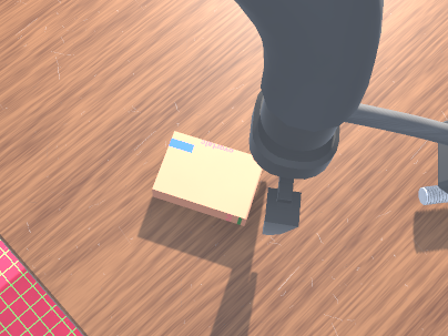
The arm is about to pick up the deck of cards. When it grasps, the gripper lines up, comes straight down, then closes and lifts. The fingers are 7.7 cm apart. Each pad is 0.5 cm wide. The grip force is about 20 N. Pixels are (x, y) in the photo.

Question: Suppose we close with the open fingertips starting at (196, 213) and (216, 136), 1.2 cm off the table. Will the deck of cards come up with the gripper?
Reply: Yes.
